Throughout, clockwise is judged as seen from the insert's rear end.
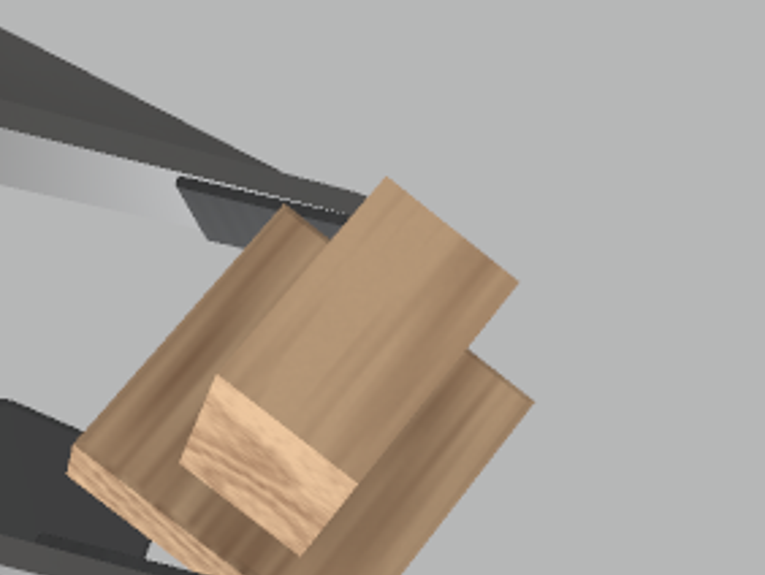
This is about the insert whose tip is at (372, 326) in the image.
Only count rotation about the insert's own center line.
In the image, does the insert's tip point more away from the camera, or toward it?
toward
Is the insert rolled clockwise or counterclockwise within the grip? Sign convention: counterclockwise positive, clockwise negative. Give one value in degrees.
+19
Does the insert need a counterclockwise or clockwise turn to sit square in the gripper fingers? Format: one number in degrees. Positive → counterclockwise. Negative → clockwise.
-19
